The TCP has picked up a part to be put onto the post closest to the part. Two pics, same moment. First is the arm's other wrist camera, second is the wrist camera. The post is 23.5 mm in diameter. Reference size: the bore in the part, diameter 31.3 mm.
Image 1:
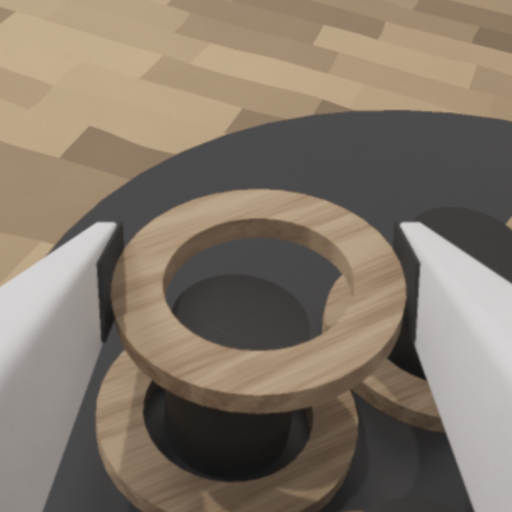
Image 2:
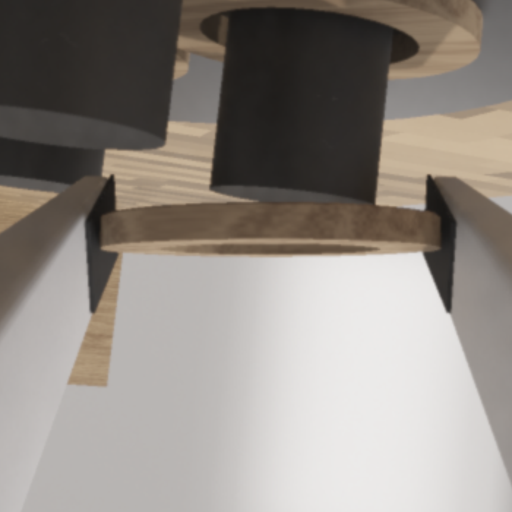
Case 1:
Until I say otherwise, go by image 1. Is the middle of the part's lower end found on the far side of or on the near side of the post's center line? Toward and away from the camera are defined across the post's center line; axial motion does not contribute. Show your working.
Image 1: leading end at (258, 298), post at (240, 322)
Image 2: leading end at (270, 218), post at (292, 198)
Let g be the gap along the axis, d the offset away from image 1's camera, and s the offset to the right in image 1
s ≈ 2.4 mm
In image 1 it looks 4.3 mm out along the axis: 0.7 g + 0.71 d - 0.01 s = 4.3
In image 2 it looks 3.1 mm out along the axis: 1.0 g + 0.09 d - 0.01 s = 3.1
Solving: g = 2.8 mm, d = 3.3 mm
Answer: far side

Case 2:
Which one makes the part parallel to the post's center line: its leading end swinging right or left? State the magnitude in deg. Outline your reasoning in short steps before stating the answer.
Leading end at (258, 298)
10 mm back along its center line: (258, 254)
If it were straight, that would be at (265, 254)
The difference has a component of 6.7 px left
At about 6.28 px/mm, that's 6.7 / 6.28 = 1.1 mm
Its back end leans asin(1.1 / 10) = 6° that way, so its leading end points right
Answer: left, 6°

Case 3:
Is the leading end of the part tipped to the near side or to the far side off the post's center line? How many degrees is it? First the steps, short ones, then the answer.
If it were straight, the part would be seen about 46° from end-on
It's seen about 45° from end-on
Its back end leans 46 - 45 = 1° to the near side, so its leading end points to the far side
Answer: far side, 1°

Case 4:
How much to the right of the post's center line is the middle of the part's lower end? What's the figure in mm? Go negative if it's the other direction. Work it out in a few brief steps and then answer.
Leading end at (258, 298), post at (240, 322)
Gap along the axis ≈ 2.9 mm
Pushed straight on, it lands at (256, 311)
Its miss has a component of 14.5 px right
Scale that way ≈ 5.97 px/mm
Offset = 14.5 / 5.97 = 2.4 mm
Answer: 2.4
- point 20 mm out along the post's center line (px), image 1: (252, 230)
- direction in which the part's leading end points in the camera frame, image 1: [0.00, 0.75, 0.67]
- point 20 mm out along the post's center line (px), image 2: (276, 341)
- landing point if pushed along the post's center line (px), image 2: (272, 198)

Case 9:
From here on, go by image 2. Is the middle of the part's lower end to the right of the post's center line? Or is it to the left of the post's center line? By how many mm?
left, 2.7 mm

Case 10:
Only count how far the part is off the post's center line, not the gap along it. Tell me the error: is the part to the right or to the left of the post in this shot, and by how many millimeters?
To the left, 2.7 millimeters
